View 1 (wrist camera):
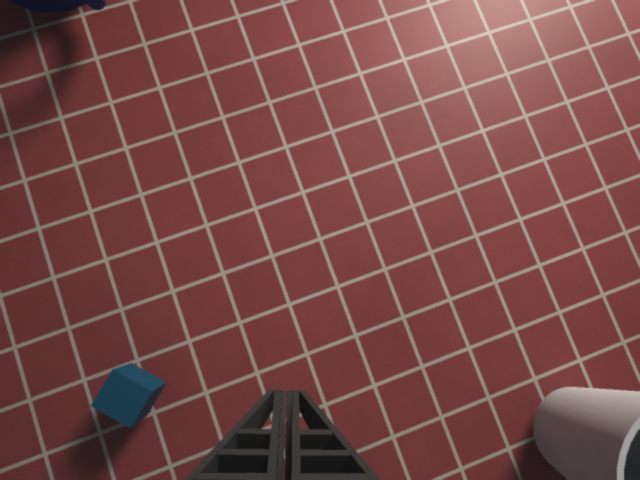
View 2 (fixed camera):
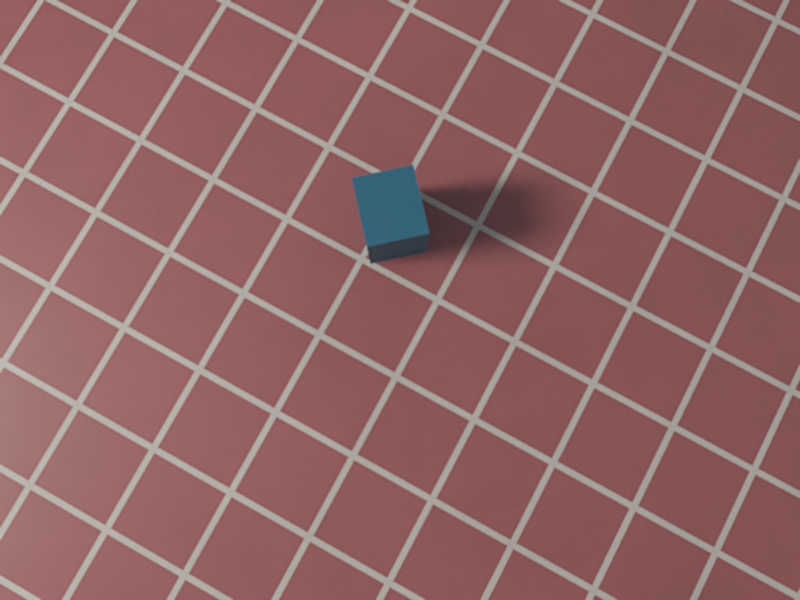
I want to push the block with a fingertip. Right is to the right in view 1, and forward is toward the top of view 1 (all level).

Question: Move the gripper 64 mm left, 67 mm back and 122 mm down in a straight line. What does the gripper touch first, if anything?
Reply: Nothing
